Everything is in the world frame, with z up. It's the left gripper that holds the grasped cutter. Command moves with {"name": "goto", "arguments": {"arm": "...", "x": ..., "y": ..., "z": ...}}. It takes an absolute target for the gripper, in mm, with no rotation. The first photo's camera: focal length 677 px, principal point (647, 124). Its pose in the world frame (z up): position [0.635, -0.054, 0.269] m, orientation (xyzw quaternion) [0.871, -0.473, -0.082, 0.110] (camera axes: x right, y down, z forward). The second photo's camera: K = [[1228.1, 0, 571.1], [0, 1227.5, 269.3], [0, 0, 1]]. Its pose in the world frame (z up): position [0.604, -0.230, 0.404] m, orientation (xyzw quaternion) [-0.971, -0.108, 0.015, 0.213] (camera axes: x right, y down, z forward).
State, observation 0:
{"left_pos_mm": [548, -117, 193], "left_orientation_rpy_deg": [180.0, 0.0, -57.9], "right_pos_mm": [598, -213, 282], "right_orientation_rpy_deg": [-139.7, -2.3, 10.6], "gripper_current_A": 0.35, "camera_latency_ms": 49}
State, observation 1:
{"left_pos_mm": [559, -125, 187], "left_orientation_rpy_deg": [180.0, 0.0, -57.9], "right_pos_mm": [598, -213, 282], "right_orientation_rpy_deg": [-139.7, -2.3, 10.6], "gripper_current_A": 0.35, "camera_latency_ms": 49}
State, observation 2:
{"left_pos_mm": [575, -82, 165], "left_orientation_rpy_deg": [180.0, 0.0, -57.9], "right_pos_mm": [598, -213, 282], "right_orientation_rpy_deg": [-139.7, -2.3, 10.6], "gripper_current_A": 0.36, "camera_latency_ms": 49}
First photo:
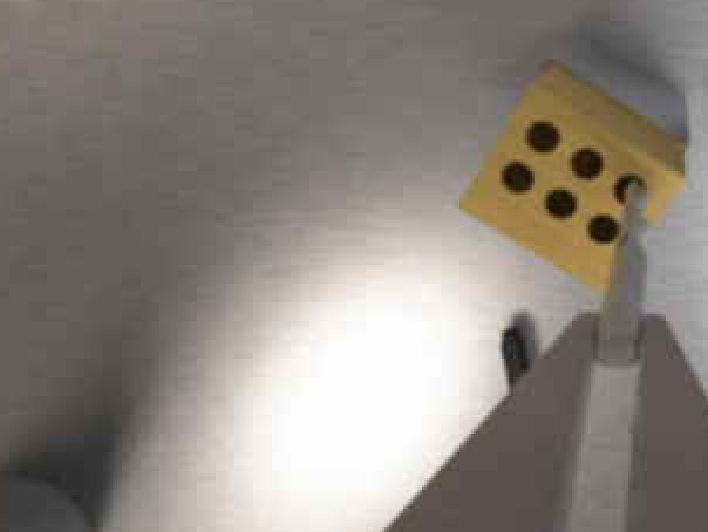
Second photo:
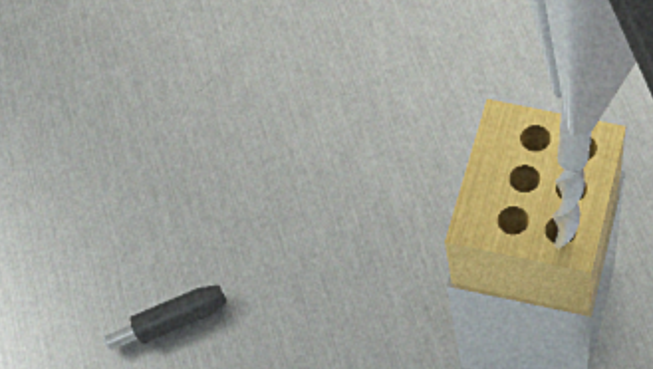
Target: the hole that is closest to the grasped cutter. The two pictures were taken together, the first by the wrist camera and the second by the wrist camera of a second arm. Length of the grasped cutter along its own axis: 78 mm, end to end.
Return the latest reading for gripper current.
0.36 A

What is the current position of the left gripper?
[575, -82, 165]

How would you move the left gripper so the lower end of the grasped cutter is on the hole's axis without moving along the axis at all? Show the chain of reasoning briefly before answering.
Now at [575, -82, 165]
Move by [-1, 2, 0]
x: 575 - 1 = 574
y: -82 + 2 = -80
z: 165 + 0 = 165
Final answer: {"name": "goto", "arguments": {"arm": "left", "x": 574, "y": -80, "z": 165}}
